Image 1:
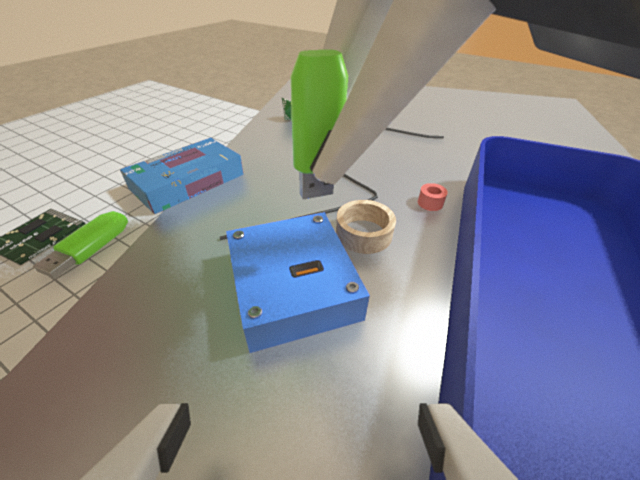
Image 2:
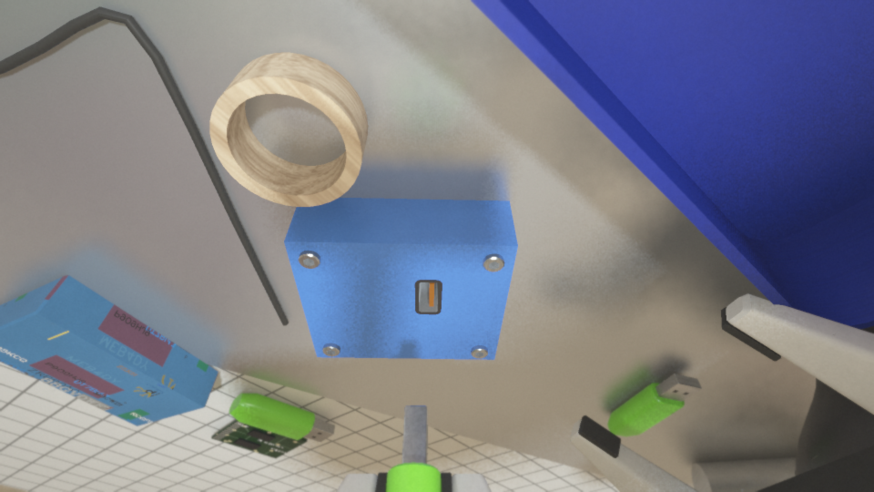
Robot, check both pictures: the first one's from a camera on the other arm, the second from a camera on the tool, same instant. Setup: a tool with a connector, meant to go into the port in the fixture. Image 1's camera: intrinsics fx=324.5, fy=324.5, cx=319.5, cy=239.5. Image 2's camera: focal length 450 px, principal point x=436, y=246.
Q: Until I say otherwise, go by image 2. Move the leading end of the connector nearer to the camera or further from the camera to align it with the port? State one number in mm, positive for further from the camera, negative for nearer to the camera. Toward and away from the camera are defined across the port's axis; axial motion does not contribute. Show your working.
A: Image 2: tip at x=416, y=419, port at x=428, y=297
Image 1: tip at x=316, y=194, port at x=306, y=268
Let g be the gap along the axis, d the offset away from image 2's camera, and s the offset to the right in image 2
s ≈ -2.0 mm
In image 2 it looks 25.5 mm out along the axis: 0.77 g + 0.64 d + 0.01 s = 25.5
In image 1 it looks 4.3 mm across the axis (right is positive): -0.97 d + 0.26 s = 4.3
Solving: g = 37.3 mm, d = -5.0 mm
So: 5.0
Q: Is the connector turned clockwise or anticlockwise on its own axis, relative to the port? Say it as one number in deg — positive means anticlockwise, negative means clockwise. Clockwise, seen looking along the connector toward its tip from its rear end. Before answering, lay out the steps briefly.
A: Across its tip, its midline runs from x=406, y=419 to x=427, y=419
Matched to the port, that would run from x=406, y=418 to x=427, y=419
So it's rolled about 1° anticlockwise
So: 1
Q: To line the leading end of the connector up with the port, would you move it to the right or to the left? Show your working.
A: Tip at x=416, y=419, port at x=428, y=297
Gap along the axis ≈ 37.3 mm
Pushed straight in, it lands at x=421, y=285
Its miss has a component of 7.4 px to the left
Scale that way ≈ 3.63 px/mm
Offset = 7.4 / 3.63 = 2.0 mm
So: Right
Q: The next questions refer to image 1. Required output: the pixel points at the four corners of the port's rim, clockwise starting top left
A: x=290, y=267, x=318, y=261, x=322, y=269, x=294, y=276
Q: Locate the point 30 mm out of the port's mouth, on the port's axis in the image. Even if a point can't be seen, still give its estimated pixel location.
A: x=305, y=215
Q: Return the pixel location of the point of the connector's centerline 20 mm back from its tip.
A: x=317, y=143
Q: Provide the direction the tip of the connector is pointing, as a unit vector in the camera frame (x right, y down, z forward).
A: [-0.03, 0.74, 0.67]
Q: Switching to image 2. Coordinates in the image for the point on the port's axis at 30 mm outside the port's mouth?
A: x=426, y=398
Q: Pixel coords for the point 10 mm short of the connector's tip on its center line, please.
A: x=415, y=468
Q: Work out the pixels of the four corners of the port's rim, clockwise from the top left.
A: x=418, y=282, x=438, y=282, x=437, y=312, x=419, y=311
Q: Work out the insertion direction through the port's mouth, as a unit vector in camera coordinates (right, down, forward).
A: [0.00, -0.69, 0.72]
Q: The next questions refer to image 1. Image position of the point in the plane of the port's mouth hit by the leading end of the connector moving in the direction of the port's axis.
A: x=315, y=263
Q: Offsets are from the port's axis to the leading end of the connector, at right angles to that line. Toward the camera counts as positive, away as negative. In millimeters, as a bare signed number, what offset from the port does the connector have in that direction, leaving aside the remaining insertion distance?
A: -3.3
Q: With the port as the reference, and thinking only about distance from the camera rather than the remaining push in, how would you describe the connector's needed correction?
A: Closer to the camera
